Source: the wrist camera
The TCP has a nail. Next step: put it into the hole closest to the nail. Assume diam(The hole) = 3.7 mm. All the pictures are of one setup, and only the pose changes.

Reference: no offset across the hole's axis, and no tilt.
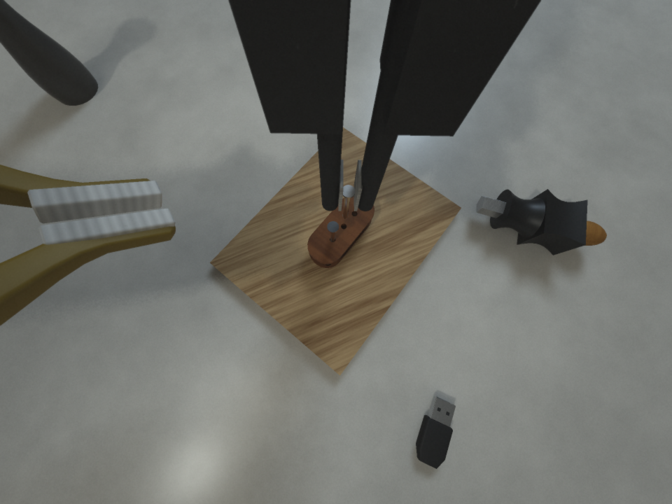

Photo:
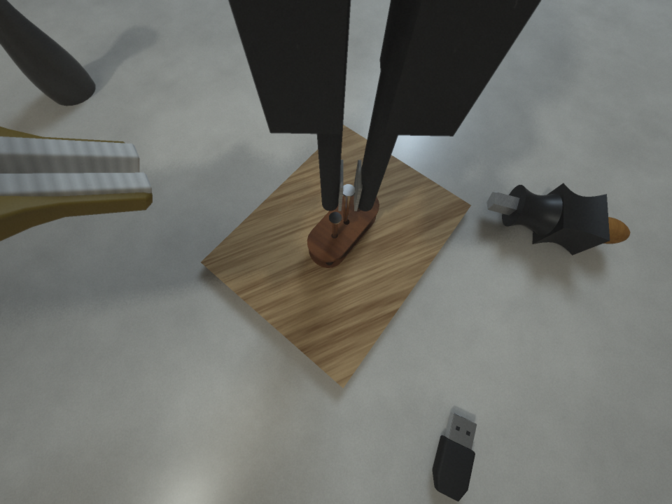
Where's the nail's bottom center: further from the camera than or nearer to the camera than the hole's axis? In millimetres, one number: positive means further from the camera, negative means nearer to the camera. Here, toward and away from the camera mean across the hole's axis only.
0
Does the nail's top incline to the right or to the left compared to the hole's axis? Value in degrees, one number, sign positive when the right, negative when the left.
0
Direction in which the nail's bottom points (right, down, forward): [-0.02, 0.35, 0.93]
